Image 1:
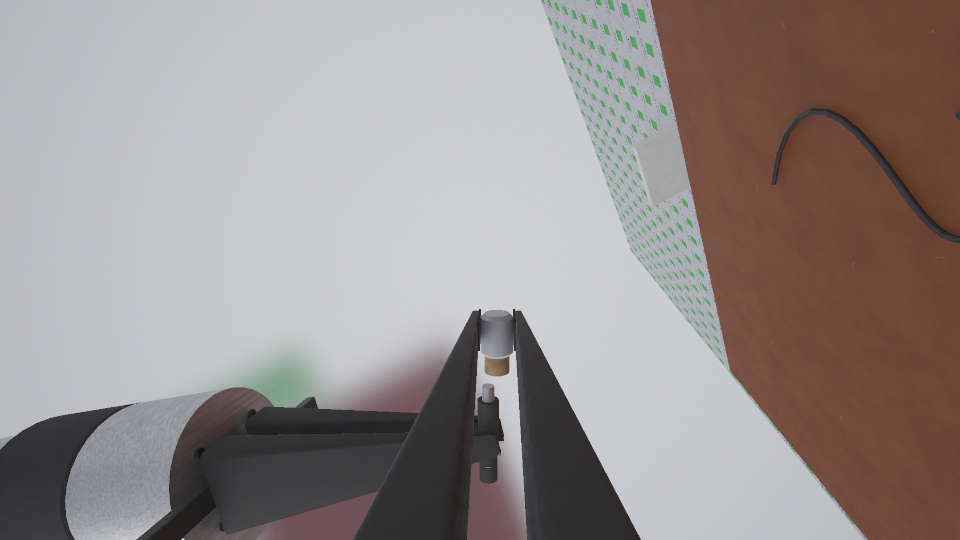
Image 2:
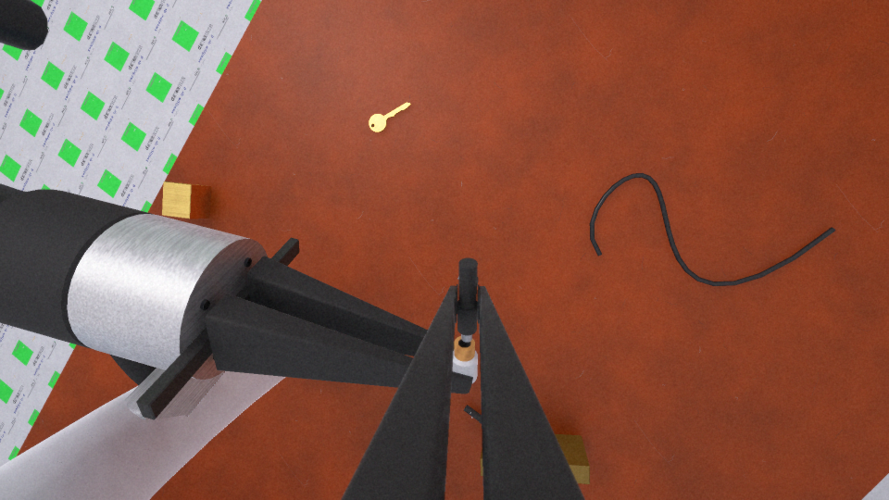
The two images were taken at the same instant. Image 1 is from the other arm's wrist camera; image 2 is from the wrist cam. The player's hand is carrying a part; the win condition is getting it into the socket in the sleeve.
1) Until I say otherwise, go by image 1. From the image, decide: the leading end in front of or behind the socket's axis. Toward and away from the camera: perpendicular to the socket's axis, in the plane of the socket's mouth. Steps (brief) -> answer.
Image 1: leading end at x=488, y=385, socket at x=496, y=371
Image 2: leading end at x=466, y=338, socket at x=464, y=343
Let g be the gap along the axis, d the offset away from image 1's camera, and s the offset to the right in image 1
s ≈ -3.5 mm
In image 1 it looks 5.7 mm out along the axis: 0.92 g - 0.39 d = 5.7
In image 2 it looks 1.0 mm across the axis (right is positive): 0.99 d + 0.17 s = 1.0
Solving: g = 6.9 mm, d = 1.6 mm
Final answer: Behind
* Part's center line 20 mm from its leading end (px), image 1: x=488, y=431
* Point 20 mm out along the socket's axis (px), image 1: x=496, y=417
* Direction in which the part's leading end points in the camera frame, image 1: [-0.01, -0.98, -0.19]
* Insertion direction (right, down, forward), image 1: [-0.01, -0.98, -0.19]
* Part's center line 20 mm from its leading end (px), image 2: x=467, y=304
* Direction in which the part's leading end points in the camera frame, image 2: [0.02, 0.83, 0.56]
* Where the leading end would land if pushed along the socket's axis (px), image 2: x=466, y=349
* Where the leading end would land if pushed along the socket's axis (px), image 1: x=488, y=369
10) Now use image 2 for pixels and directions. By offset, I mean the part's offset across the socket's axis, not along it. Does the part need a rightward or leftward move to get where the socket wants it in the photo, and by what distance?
Leftward, 1.0 mm
